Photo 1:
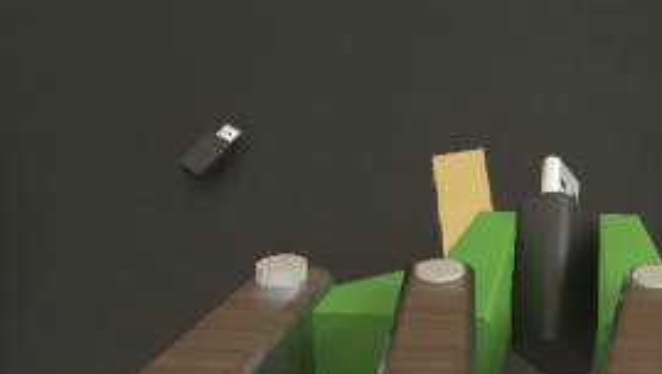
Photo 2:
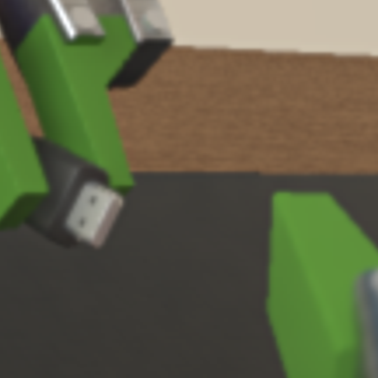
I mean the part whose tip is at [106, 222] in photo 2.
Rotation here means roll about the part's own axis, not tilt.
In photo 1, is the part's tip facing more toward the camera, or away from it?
away
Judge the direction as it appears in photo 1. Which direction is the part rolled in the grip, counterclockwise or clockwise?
counterclockwise
